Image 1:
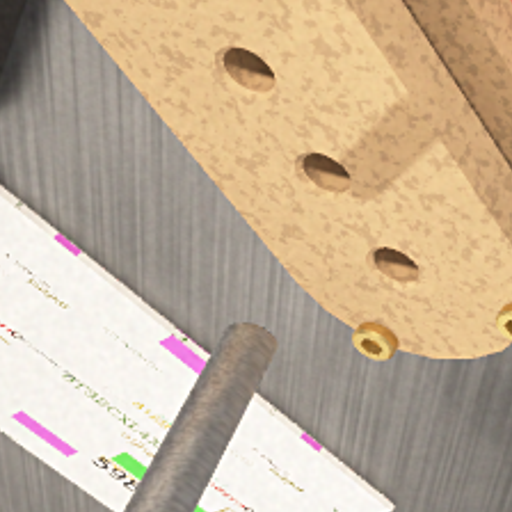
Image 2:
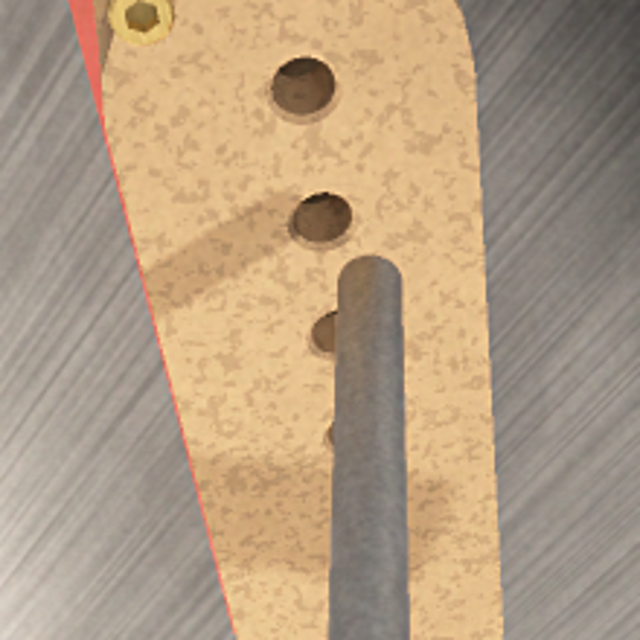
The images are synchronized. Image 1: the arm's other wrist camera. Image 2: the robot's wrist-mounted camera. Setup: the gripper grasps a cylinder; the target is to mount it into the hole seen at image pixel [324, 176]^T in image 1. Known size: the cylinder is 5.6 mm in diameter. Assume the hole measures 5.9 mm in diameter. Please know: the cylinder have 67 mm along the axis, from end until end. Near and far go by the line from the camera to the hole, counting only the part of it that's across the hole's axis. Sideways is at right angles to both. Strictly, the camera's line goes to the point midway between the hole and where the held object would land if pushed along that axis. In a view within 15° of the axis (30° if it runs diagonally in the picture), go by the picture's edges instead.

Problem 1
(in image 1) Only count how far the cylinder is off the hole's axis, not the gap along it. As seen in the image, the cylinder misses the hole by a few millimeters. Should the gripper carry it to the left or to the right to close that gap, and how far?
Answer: To the left, 5.5 mm
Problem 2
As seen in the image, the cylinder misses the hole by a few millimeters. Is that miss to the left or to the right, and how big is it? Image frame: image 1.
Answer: To the right, 5.5 mm
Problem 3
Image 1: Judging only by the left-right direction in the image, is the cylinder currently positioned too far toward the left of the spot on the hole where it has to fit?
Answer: No
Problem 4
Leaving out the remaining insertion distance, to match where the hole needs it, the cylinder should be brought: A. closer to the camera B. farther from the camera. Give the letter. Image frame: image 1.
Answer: A
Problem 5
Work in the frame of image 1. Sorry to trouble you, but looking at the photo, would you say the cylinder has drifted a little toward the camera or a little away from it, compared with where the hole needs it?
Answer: away
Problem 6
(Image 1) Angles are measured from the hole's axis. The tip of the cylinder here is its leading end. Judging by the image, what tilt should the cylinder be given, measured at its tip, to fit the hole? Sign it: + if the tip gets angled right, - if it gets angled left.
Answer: 10°
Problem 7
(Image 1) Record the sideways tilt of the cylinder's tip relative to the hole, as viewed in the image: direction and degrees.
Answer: Left, 10°
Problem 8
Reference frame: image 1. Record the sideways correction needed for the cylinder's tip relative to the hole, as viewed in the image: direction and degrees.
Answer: Right, 10°
